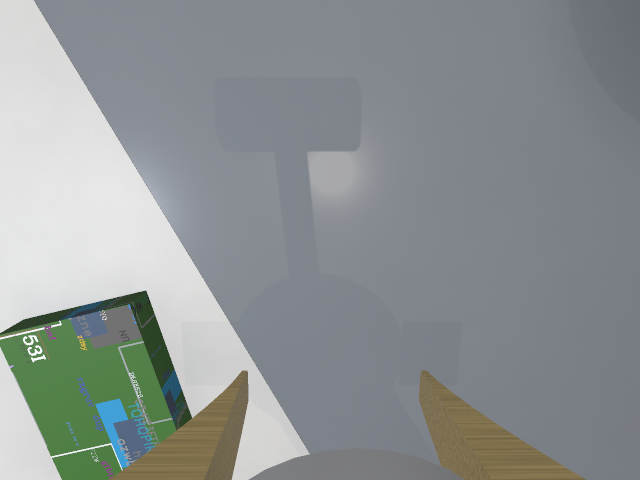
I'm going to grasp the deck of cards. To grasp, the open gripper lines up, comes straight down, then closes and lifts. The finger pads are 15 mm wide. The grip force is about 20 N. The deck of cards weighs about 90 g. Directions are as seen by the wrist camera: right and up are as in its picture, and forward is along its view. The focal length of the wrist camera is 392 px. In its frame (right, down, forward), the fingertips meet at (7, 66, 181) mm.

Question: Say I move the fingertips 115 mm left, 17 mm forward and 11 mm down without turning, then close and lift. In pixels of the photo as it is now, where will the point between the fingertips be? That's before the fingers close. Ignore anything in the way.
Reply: (103, 394)

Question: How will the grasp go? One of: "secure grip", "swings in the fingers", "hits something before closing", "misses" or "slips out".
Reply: secure grip
